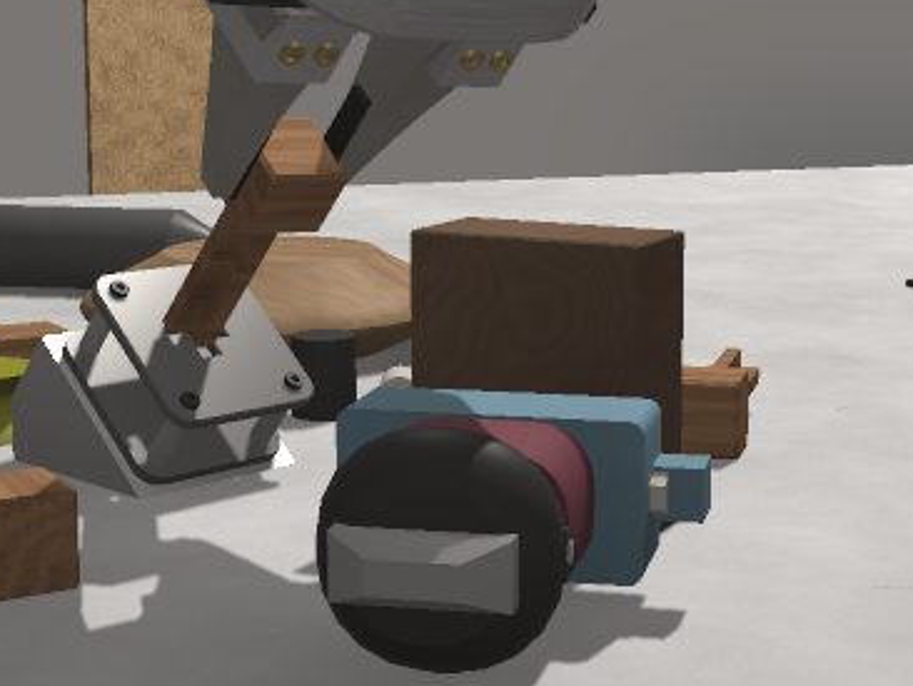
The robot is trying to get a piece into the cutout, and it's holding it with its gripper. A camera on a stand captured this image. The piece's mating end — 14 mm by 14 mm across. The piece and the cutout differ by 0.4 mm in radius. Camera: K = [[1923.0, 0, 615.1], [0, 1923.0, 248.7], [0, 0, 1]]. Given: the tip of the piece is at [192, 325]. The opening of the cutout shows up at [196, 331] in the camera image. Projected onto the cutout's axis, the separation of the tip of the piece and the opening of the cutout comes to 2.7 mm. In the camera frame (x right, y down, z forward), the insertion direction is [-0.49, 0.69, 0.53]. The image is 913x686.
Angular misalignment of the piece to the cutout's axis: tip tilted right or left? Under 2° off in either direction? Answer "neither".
neither
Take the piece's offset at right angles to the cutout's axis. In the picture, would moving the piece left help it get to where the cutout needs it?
No
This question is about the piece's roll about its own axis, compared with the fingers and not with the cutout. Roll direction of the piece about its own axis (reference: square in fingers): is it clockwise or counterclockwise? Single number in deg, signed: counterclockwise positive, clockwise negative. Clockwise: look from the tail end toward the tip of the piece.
0
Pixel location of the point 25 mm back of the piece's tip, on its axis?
[234, 250]
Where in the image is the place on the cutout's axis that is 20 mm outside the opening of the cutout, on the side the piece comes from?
[230, 272]
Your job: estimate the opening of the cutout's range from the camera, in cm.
45.6 cm
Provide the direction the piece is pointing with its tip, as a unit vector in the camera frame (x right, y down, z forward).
[-0.49, 0.69, 0.53]
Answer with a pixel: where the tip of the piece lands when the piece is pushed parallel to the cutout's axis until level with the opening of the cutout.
[187, 332]
